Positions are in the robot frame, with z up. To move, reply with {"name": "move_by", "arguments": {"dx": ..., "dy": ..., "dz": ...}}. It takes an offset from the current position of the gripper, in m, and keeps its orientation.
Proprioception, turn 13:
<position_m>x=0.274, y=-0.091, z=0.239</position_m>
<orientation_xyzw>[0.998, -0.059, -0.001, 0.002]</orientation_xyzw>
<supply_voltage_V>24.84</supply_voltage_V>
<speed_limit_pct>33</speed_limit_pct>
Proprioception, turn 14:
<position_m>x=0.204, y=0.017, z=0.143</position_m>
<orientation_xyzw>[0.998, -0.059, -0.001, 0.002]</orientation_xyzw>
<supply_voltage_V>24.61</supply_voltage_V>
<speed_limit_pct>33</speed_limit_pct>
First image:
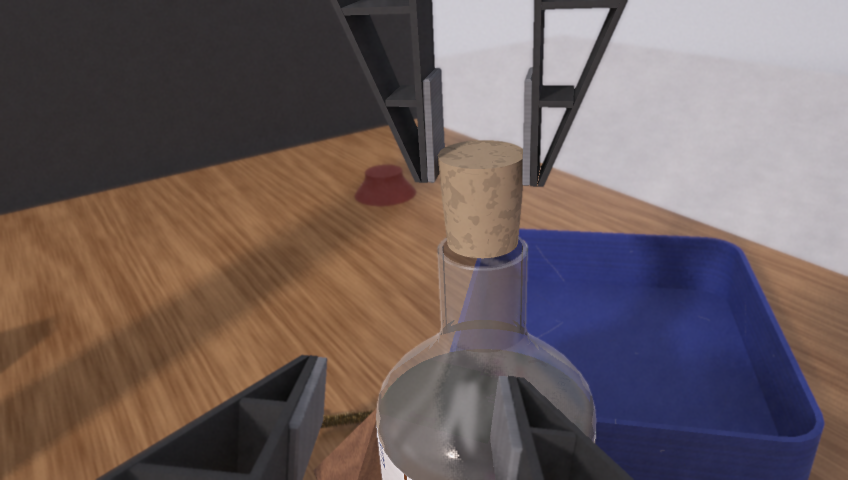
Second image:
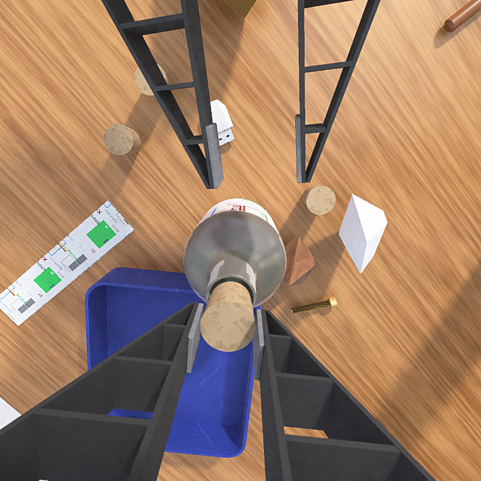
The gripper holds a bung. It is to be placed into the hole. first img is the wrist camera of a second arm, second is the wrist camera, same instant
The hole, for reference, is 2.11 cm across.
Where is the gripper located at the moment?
x=0.204, y=0.017, z=0.143

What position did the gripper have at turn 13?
x=0.274, y=-0.091, z=0.239
